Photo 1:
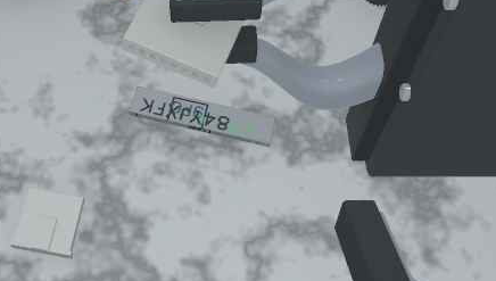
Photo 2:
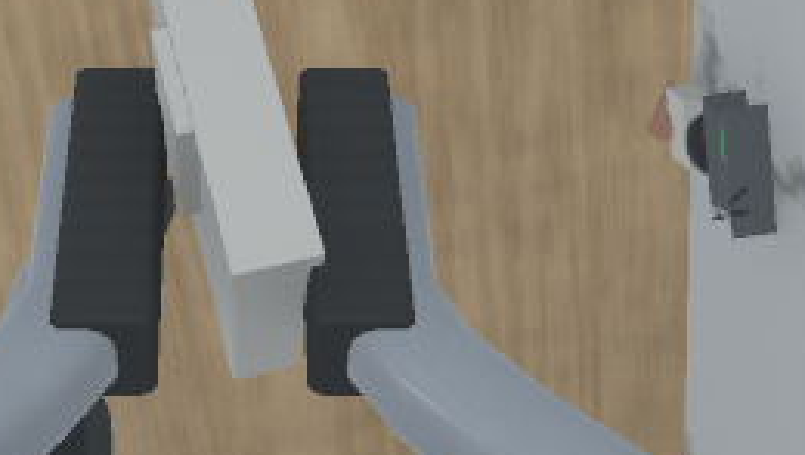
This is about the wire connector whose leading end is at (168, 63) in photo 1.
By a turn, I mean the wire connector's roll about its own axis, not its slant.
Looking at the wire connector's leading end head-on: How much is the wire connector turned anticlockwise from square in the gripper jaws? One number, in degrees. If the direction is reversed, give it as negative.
-14

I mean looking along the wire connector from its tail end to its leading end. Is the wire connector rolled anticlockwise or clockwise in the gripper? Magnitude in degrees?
14 degrees anticlockwise

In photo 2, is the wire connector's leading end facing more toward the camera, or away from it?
away

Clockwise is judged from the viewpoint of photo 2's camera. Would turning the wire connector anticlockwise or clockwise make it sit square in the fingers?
clockwise

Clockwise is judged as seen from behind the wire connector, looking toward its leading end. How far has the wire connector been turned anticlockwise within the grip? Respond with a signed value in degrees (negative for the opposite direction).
14
